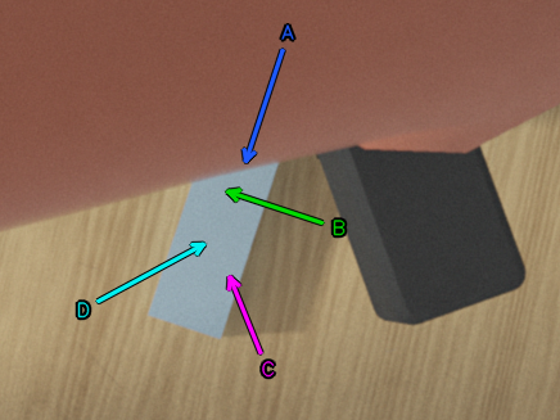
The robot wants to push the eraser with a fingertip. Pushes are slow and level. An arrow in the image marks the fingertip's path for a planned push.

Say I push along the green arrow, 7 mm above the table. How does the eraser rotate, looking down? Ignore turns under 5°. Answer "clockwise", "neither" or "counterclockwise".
counterclockwise

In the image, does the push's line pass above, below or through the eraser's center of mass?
Above it

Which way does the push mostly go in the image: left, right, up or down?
left
